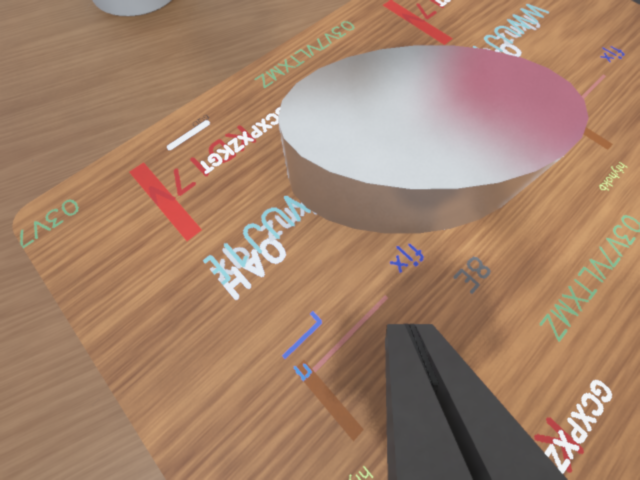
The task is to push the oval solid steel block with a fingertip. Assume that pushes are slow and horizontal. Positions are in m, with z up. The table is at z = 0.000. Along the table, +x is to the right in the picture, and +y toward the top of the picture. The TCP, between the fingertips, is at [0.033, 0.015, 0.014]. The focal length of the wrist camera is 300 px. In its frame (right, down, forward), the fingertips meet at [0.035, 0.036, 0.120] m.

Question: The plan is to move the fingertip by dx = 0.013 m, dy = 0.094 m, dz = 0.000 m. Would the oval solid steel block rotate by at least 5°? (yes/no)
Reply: no

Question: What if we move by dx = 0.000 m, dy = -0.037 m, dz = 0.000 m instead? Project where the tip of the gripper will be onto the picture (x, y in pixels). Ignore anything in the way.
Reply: [418, 435]
